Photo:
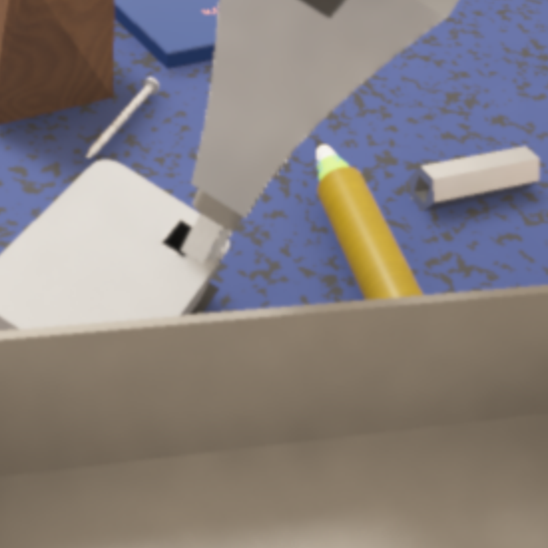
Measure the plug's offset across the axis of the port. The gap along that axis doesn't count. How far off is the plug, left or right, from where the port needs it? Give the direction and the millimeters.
5 mm right
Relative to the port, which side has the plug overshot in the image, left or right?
Right
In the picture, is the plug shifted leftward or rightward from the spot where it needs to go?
It's shifted rightward.
